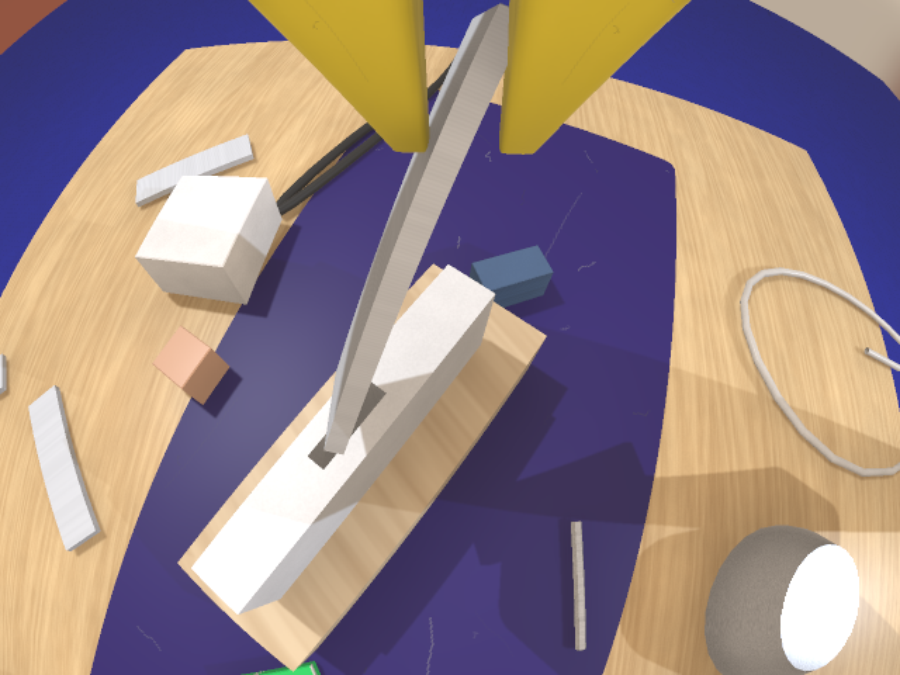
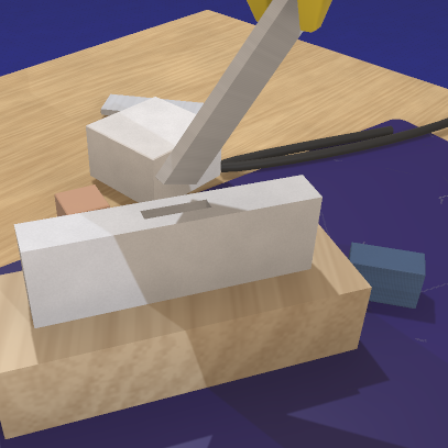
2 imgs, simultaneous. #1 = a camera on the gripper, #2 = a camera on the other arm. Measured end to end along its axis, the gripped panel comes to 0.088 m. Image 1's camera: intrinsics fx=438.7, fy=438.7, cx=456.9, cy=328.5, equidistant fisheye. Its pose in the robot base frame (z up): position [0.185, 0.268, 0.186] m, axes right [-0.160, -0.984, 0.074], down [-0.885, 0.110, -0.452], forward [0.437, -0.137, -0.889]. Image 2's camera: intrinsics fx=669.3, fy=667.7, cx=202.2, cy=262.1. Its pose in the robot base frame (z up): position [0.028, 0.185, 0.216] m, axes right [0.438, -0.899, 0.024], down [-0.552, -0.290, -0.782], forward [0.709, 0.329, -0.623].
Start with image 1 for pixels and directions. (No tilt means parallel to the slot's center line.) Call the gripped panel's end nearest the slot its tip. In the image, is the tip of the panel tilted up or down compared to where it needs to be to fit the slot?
down
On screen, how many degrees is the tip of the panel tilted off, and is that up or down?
27°, down
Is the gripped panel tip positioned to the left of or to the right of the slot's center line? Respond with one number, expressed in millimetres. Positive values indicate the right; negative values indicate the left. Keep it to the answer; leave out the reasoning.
0.0
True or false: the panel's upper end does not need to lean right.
true
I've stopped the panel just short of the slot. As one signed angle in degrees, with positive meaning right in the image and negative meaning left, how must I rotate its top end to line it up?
-19°
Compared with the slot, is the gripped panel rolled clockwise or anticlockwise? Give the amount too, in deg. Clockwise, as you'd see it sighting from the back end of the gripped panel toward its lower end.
Anticlockwise, 34°
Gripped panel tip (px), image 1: (338, 411)
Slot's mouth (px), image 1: (347, 424)
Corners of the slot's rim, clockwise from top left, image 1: (370, 381), (386, 393), (323, 470), (307, 456)
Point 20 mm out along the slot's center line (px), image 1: (332, 402)
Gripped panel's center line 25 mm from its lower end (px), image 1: (366, 330)
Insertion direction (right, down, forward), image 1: [-0.07, 0.45, 0.89]
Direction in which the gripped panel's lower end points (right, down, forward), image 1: [-0.39, 0.77, 0.50]
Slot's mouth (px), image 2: (176, 209)
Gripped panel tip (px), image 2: (176, 181)
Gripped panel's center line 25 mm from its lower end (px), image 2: (214, 125)
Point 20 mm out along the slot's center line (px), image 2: (176, 163)
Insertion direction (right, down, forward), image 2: [-0.02, 0.78, 0.62]
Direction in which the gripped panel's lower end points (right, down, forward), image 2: [-0.55, 0.75, 0.36]
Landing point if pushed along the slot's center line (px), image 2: (176, 209)
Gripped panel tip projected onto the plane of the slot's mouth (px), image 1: (347, 424)
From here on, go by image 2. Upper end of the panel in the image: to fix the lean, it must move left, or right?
left
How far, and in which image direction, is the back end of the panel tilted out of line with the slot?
33° to the right
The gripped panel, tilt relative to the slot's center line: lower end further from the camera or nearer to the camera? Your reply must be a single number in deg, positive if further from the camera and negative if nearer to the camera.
-12
